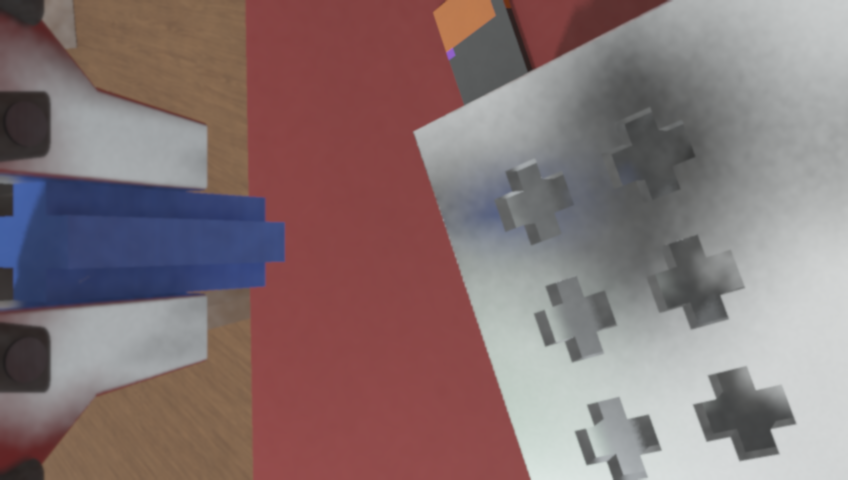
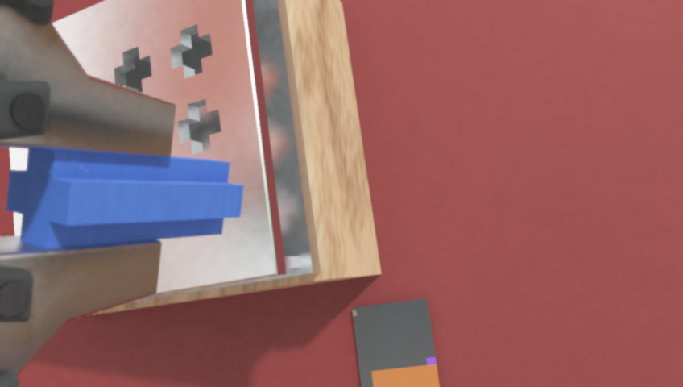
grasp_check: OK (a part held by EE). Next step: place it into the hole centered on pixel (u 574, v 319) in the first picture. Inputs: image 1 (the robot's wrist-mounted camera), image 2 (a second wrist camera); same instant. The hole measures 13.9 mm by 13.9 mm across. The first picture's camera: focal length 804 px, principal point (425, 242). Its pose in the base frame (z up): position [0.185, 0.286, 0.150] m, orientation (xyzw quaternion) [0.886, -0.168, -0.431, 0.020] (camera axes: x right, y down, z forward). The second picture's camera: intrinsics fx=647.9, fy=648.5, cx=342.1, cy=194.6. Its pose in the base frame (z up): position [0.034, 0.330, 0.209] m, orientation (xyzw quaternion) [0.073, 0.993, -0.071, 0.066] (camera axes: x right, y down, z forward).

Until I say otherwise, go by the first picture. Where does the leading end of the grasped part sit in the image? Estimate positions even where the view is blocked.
(250, 242)

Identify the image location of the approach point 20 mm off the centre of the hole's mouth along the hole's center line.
(522, 341)

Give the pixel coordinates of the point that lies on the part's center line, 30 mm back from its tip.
(83, 242)

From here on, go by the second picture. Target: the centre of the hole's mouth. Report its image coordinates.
(199, 126)

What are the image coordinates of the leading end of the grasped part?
(214, 196)

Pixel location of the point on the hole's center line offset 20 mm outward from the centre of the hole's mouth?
(145, 112)

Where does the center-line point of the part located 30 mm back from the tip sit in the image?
(80, 196)

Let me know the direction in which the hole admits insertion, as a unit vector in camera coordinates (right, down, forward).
[0.44, 0.08, 0.89]

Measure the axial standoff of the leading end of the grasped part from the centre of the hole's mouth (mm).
38 mm

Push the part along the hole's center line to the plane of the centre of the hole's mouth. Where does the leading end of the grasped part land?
(309, 207)

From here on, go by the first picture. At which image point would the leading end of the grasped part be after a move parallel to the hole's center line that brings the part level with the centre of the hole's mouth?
(389, 225)

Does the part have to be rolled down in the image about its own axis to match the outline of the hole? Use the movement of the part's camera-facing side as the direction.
No

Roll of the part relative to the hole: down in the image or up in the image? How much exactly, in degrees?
Down, 19.0°

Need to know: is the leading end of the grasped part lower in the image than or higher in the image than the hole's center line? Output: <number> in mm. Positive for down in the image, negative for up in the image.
-24

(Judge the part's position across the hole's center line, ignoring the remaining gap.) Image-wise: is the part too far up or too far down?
Too far up

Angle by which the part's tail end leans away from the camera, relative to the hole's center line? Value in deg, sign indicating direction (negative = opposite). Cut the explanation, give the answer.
-3.9

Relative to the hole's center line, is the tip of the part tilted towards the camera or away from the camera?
Away

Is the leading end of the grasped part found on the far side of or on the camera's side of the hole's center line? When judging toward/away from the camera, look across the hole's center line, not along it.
Far side
